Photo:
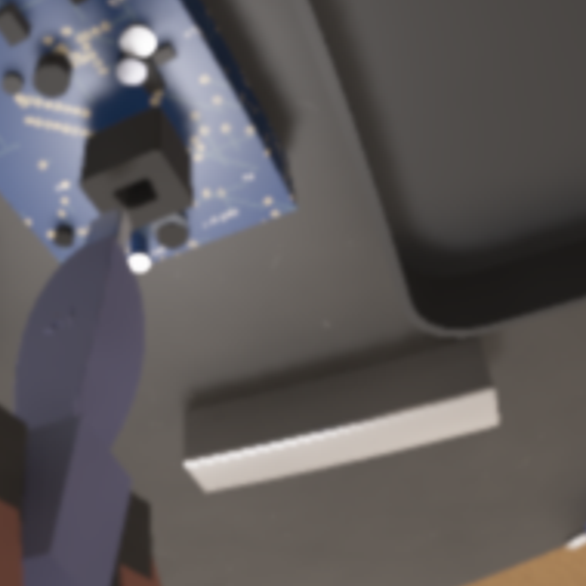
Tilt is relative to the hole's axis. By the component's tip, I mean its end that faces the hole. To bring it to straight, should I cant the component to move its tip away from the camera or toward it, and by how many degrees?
Tip toward the camera, 11°
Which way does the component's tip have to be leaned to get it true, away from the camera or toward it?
Toward
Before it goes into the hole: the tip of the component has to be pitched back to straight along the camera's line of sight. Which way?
Toward the lens
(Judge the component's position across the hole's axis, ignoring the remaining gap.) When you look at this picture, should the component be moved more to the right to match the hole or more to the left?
right
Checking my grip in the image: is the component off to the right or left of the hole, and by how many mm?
Left, 3.8 mm
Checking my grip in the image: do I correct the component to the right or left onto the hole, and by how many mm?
Right, 3.8 mm
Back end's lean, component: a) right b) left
b
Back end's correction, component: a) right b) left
a
